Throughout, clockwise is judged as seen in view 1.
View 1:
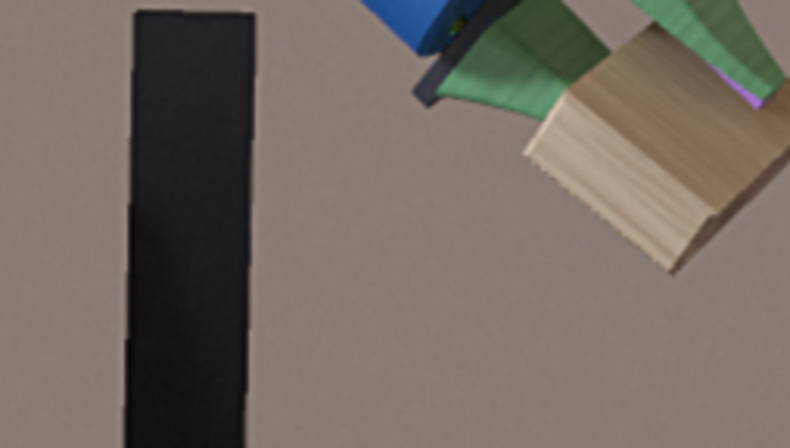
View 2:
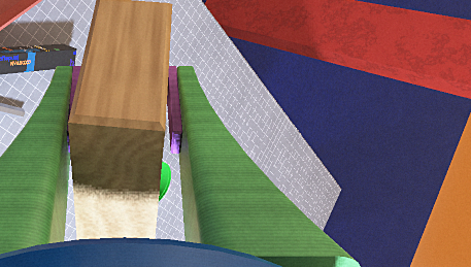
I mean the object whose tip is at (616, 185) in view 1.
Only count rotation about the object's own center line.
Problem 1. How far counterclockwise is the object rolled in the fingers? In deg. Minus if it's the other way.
+6
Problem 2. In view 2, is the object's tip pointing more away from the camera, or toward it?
away
